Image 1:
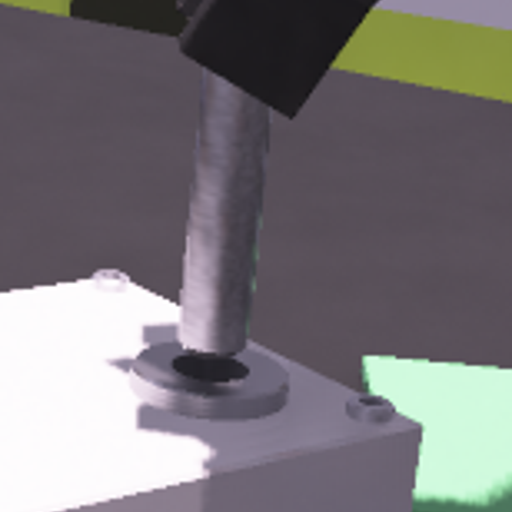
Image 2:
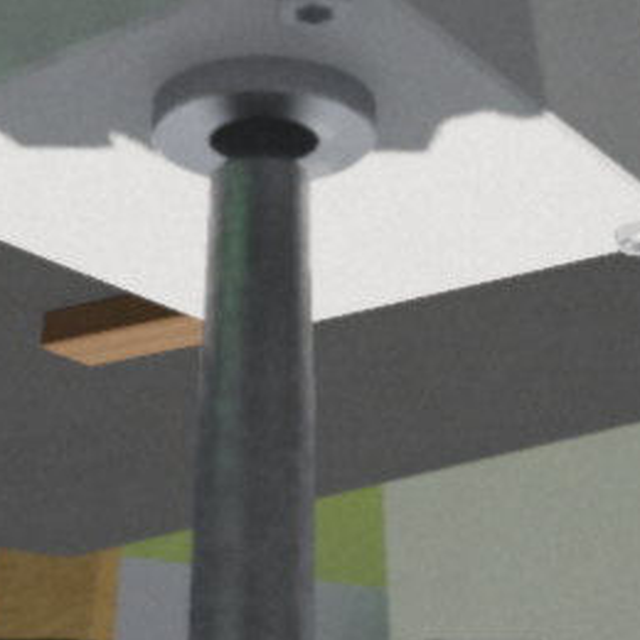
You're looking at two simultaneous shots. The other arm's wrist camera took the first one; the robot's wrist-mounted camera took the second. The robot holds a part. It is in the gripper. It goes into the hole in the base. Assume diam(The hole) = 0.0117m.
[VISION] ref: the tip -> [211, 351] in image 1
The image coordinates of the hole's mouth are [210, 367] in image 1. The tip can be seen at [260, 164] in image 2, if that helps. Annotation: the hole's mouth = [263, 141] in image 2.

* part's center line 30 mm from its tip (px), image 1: [231, 156]
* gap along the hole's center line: 2 mm
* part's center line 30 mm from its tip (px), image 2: [254, 497]
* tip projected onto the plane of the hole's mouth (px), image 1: [209, 366]
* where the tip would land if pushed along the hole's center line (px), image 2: [260, 141]
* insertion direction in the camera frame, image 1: [-0.04, 0.95, 0.31]
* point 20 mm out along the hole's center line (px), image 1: [223, 239]
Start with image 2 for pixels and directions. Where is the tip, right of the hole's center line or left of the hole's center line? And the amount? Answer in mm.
0 mm
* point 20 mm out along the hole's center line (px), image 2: [260, 344]
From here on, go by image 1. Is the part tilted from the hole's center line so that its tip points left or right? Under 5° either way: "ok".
ok
